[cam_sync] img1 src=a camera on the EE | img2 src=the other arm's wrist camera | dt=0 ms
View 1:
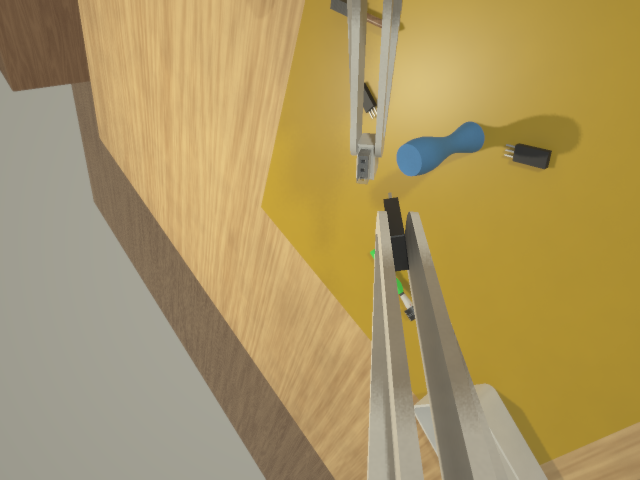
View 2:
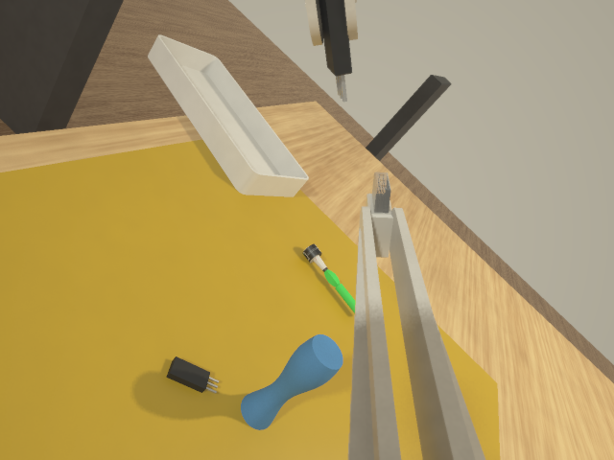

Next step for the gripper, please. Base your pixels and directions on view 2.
Swing the held pin connector's rear end 9 degrees to the right, pivoting on its tip. Turn it 11 degrees clockwise, as seen from its rear end. Move the held pin connector 13.0 mm to the right. Then slide it straight in.

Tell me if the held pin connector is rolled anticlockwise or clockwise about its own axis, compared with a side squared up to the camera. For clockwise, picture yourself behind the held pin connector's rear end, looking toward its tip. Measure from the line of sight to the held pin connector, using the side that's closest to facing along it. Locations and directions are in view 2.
anticlockwise

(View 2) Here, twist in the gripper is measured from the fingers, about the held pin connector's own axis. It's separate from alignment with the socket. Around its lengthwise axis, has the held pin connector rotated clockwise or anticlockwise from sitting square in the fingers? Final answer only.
anticlockwise
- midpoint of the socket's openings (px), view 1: [362, 170]
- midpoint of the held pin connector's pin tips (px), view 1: [391, 203]
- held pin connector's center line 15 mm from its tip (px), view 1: [394, 226]
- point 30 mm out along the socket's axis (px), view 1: [348, 205]
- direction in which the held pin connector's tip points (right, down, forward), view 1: [0.05, -0.52, 0.85]
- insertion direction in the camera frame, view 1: [0.21, -0.50, 0.84]
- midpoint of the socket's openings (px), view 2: [382, 179]
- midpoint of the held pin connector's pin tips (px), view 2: [342, 97]
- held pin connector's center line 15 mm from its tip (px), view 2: [335, 38]
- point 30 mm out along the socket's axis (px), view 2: [393, 75]
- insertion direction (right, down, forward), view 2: [-0.01, 0.84, 0.55]
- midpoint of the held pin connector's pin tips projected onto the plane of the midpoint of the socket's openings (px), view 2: [338, 176]
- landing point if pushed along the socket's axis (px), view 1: [397, 176]
